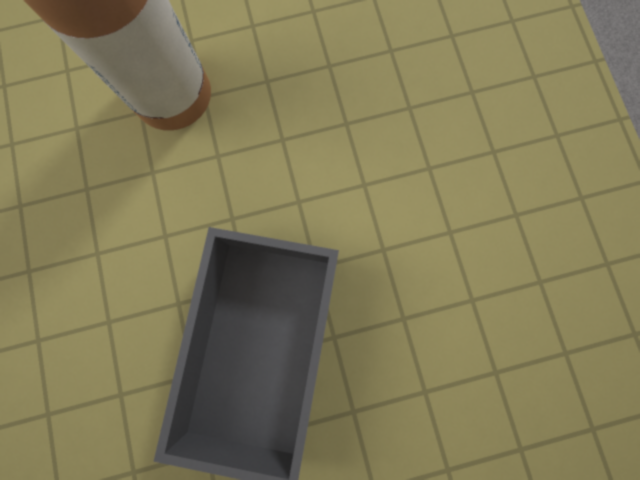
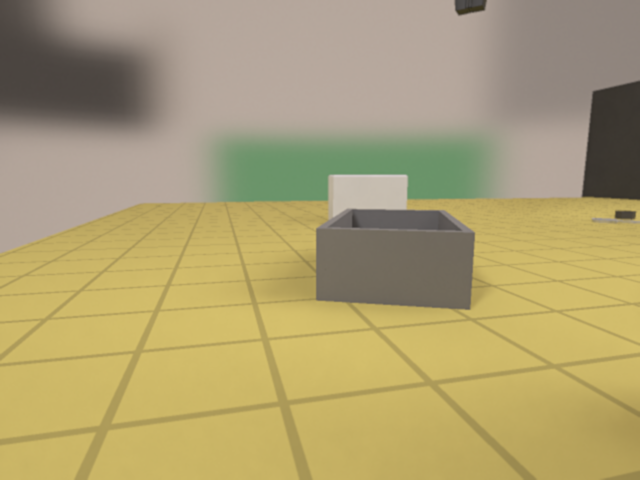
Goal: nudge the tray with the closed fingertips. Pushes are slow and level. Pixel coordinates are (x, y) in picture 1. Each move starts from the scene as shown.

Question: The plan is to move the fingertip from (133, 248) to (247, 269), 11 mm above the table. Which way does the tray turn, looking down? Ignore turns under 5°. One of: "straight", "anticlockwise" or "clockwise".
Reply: clockwise

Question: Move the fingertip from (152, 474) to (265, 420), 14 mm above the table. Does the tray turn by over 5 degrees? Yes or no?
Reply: Yes

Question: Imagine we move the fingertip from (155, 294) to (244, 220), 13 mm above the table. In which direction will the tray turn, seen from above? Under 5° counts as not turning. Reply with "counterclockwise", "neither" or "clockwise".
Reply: clockwise

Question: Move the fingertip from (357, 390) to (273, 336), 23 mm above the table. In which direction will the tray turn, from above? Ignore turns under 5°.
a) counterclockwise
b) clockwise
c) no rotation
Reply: a

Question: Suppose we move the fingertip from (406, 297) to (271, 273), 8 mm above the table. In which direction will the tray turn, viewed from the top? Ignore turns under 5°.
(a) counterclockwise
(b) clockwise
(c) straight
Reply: a

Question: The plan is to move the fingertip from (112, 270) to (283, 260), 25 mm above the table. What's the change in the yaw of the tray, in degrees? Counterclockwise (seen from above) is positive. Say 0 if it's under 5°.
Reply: -40

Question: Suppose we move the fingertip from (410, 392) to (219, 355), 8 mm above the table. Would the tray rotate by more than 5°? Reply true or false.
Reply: true
